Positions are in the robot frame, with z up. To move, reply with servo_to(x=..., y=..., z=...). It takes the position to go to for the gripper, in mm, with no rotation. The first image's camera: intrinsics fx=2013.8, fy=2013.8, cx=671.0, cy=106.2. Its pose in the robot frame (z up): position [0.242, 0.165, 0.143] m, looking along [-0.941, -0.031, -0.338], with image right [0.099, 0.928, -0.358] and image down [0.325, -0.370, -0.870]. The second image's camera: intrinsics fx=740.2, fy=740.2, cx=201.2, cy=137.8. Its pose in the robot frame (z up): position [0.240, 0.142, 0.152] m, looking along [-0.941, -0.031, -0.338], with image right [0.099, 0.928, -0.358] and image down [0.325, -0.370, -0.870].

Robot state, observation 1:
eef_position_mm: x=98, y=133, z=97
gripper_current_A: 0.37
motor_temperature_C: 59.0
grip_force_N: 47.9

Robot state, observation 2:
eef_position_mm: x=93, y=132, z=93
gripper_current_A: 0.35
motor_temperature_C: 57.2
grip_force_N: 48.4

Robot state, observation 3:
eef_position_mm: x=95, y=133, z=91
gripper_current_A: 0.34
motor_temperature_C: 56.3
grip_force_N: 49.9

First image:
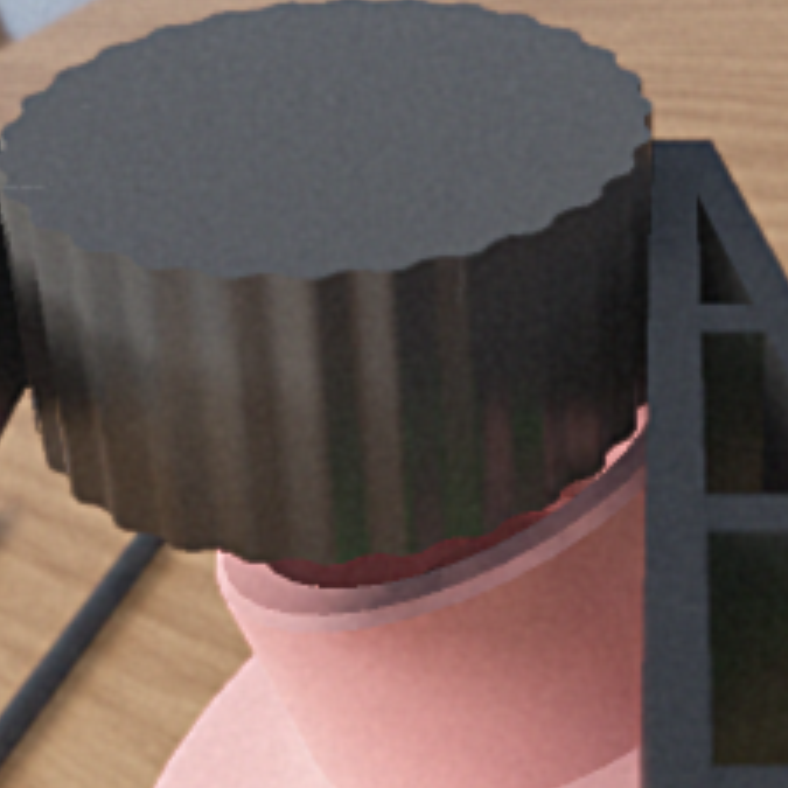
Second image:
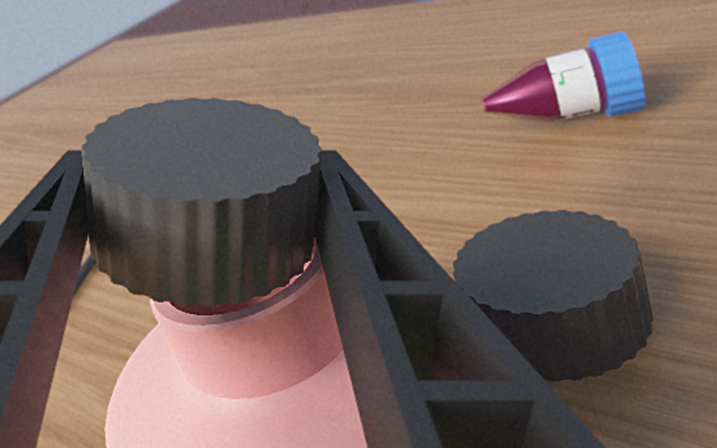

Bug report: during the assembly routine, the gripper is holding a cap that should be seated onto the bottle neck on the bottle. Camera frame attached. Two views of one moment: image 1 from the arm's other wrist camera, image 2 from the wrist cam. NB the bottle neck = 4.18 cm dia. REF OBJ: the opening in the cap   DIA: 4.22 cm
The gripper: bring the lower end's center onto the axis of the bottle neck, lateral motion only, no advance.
servo_to(x=96, y=138, z=91)
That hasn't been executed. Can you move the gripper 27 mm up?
servo_to(x=95, y=133, z=118)
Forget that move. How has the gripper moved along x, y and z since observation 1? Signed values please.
x=-3, y=0, z=-6
